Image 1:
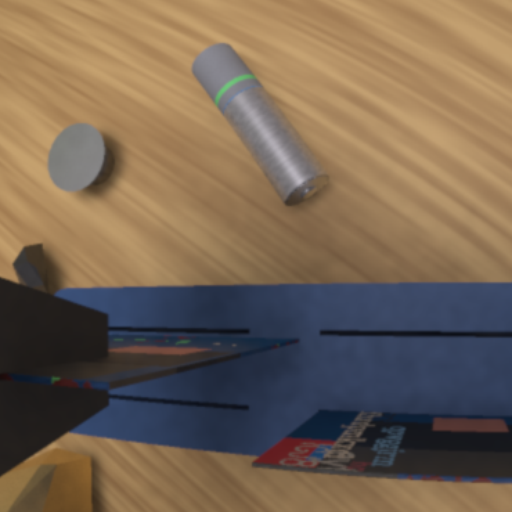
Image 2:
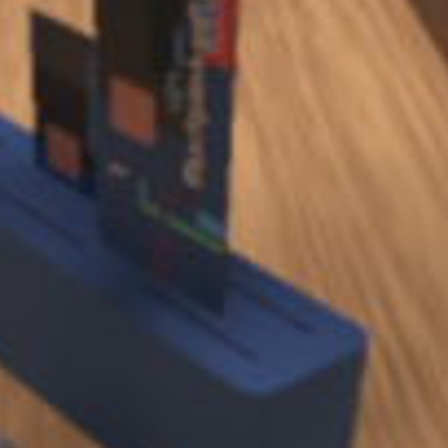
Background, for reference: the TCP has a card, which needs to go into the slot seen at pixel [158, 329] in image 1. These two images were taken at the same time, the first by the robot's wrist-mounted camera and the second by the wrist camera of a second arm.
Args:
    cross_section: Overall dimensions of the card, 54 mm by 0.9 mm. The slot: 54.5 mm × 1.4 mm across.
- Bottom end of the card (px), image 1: (200, 338)
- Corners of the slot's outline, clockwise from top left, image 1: (82, 325), (246, 328), (246, 334), (83, 330)
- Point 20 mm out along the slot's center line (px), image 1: (120, 332)
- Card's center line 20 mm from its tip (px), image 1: (165, 342)
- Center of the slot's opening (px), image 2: (187, 315)
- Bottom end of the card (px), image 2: (158, 277)
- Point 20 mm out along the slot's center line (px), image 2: (190, 250)
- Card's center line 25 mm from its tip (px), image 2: (159, 194)
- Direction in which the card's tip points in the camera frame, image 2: [0.01, 0.78, 0.63]
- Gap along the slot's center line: 4 mm
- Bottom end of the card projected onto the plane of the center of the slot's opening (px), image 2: (157, 290)
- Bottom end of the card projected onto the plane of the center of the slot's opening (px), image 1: (206, 337)

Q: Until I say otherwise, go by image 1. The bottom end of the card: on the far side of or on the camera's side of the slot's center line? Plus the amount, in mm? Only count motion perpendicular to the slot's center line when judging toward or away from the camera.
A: 15 mm to the camera's side

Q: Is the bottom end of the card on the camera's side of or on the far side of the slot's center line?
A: Camera's side

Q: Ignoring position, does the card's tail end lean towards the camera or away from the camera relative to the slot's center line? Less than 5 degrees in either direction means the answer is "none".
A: none

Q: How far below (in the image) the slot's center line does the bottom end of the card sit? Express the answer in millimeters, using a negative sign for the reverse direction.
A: +3

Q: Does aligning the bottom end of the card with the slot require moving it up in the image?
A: Yes

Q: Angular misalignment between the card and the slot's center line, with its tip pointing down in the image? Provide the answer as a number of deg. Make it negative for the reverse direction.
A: -0.2

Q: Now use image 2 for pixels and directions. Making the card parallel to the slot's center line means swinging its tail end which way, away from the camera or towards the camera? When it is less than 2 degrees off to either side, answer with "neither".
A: neither
